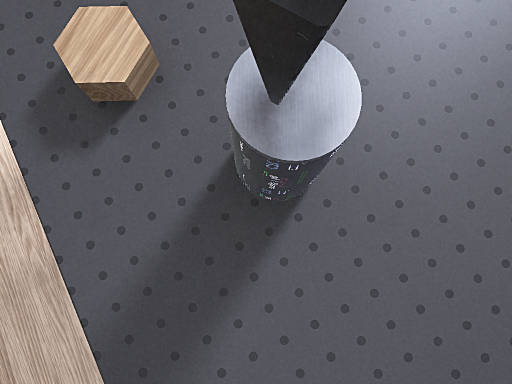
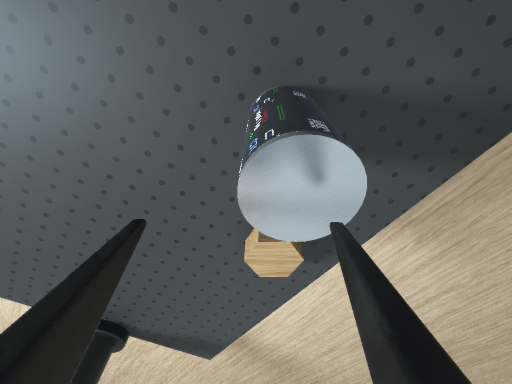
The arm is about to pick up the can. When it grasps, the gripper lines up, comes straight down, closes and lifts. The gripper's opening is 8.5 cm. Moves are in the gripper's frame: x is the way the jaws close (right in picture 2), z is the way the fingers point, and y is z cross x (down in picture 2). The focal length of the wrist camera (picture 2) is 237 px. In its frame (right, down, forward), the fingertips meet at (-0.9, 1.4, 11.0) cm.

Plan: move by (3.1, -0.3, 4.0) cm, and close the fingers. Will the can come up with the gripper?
Yes

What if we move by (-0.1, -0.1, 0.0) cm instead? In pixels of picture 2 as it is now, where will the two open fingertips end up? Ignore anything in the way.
(142, 220) and (326, 223)

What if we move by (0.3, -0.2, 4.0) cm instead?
(176, 175) and (319, 176)

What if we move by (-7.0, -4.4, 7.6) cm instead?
(67, 87) and (200, 88)

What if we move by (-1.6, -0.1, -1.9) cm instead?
(86, 250) and (300, 253)
